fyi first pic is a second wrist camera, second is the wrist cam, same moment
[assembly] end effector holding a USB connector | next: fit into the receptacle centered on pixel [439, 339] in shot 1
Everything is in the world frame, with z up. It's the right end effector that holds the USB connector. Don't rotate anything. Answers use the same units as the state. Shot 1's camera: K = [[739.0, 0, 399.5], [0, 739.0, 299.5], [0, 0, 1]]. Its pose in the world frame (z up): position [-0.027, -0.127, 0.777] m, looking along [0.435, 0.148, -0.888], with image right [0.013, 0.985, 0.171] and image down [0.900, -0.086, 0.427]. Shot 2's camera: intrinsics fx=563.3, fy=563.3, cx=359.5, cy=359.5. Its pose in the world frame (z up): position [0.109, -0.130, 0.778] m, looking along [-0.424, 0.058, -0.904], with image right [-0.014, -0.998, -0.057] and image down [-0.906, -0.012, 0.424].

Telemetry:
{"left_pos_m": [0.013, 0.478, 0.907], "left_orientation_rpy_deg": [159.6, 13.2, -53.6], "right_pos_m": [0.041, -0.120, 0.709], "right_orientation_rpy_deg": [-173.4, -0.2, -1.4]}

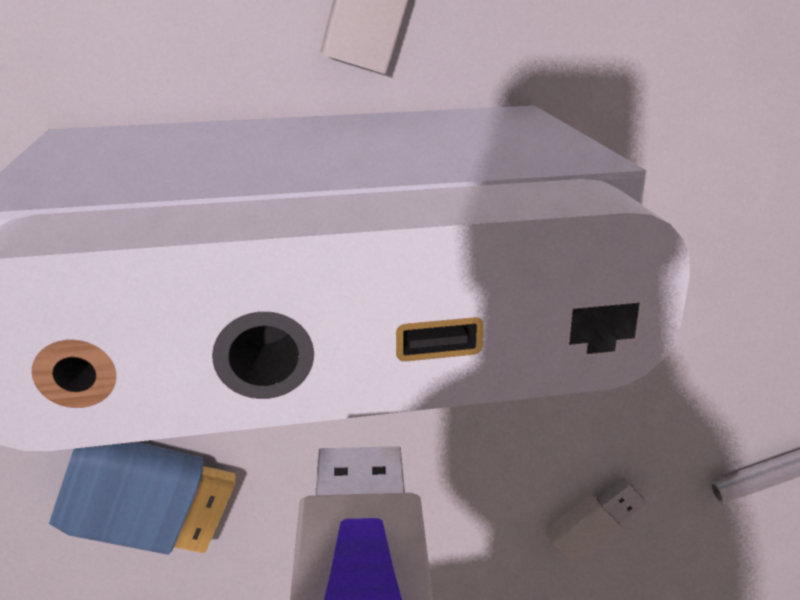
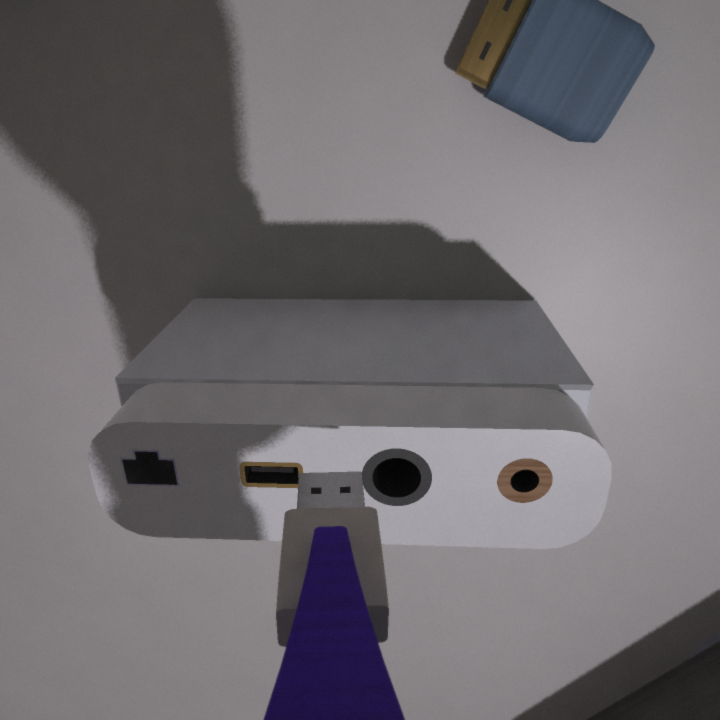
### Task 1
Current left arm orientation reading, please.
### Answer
[159.6, 13.2, -53.6]

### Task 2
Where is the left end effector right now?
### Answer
[0.013, 0.478, 0.907]

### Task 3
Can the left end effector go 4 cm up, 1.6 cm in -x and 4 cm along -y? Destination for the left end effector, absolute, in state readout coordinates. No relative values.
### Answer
[-0.003, 0.438, 0.947]
